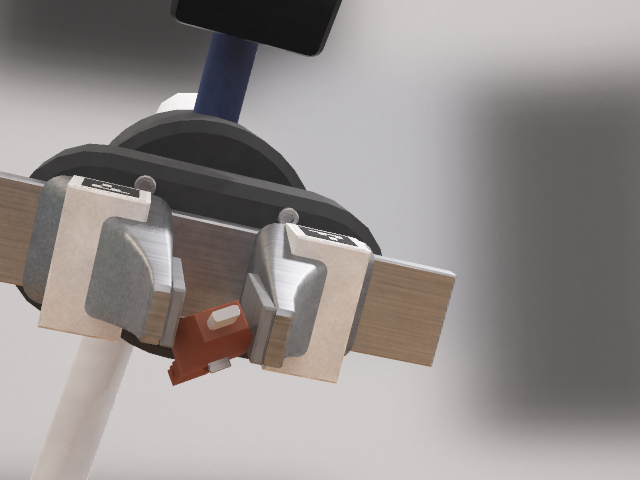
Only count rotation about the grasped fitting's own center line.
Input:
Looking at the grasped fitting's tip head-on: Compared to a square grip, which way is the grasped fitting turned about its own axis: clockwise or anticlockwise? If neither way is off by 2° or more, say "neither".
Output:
Anticlockwise
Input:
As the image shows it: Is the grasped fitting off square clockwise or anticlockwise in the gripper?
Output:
Anticlockwise
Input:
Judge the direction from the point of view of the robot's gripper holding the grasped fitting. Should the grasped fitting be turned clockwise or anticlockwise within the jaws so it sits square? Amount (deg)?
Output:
Anticlockwise, 30°
